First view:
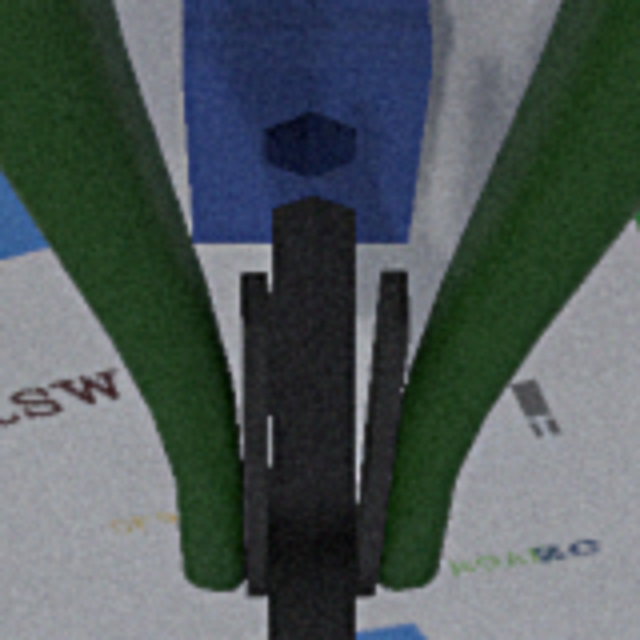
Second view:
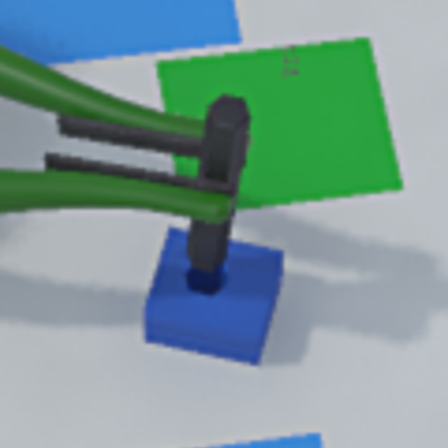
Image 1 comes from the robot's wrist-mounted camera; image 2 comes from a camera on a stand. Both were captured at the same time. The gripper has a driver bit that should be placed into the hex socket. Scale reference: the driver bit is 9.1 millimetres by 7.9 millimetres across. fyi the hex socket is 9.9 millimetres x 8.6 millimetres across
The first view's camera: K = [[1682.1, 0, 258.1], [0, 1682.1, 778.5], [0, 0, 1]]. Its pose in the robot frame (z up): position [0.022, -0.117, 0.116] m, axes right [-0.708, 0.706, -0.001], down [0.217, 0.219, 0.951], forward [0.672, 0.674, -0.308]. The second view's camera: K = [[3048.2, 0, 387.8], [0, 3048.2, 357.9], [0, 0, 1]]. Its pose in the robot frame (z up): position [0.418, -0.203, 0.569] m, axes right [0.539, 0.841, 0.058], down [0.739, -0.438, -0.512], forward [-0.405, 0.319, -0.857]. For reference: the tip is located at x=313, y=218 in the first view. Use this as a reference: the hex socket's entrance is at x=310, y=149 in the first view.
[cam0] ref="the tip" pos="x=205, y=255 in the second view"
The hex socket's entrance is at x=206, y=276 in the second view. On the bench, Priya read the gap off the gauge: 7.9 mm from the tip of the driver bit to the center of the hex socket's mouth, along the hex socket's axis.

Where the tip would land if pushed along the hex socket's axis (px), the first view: x=312, y=148

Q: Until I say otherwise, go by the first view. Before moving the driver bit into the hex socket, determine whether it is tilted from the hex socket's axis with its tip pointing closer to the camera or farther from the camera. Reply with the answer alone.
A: Closer

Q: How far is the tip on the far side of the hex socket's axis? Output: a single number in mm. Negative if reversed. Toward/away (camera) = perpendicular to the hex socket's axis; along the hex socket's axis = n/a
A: -0.2

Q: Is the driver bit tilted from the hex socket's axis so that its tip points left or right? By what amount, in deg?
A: 1° right
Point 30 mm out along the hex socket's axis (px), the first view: x=312, y=424

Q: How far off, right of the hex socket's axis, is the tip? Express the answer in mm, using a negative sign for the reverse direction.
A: 0.2
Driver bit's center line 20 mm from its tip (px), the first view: x=312, y=412
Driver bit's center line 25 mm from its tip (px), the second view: x=215, y=194
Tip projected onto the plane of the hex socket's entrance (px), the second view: x=205, y=275
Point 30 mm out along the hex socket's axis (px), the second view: x=207, y=199
